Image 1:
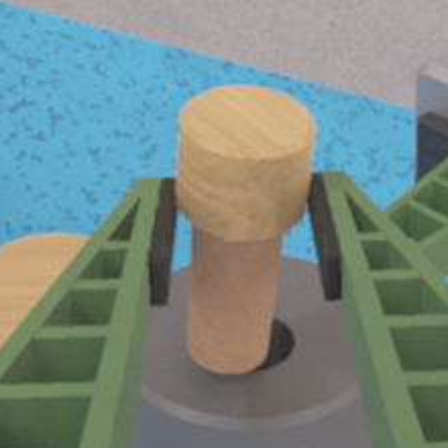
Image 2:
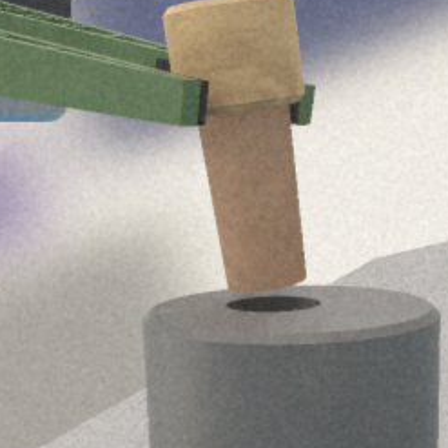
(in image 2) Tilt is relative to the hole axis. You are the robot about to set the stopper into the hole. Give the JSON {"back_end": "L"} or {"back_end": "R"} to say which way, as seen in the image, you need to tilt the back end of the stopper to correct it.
{"back_end": "R"}
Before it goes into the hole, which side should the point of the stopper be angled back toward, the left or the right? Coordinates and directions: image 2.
It should be angled back toward the left.
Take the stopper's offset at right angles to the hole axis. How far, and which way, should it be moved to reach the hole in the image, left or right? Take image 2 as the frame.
0.9 mm right
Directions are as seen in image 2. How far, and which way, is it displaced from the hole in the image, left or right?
0.9 mm left
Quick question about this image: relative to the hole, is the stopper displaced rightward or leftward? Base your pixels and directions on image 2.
It's displaced leftward.
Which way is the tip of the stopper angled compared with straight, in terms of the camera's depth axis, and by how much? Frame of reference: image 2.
Away from the camera, 3°
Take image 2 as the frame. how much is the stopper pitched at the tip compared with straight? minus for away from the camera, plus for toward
-3°
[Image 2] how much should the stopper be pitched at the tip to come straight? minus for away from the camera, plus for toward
+3°
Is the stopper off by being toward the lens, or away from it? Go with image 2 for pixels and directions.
Away from the lens, 5.1 mm.
